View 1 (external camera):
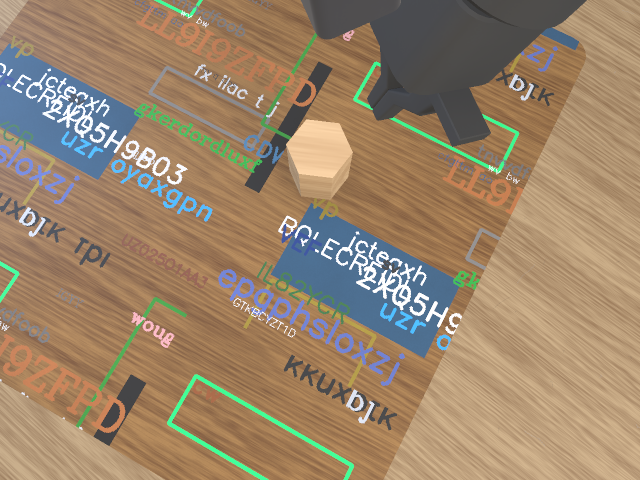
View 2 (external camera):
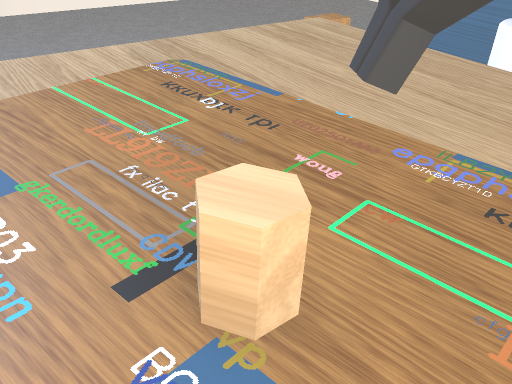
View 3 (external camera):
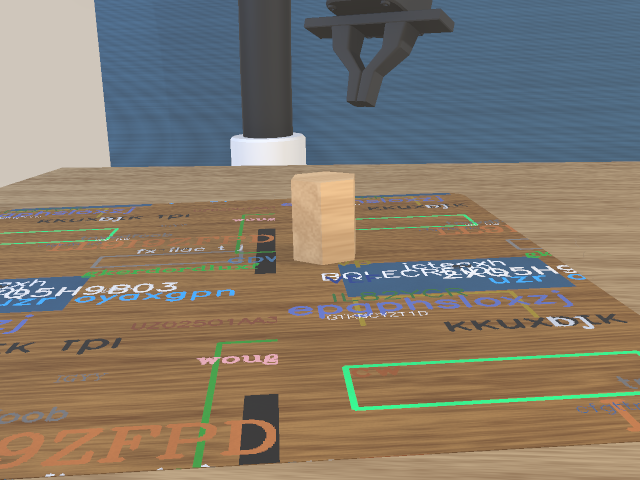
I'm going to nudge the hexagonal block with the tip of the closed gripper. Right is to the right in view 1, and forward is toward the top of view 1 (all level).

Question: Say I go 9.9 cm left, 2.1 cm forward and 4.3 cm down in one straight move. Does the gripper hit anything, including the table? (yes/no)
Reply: no
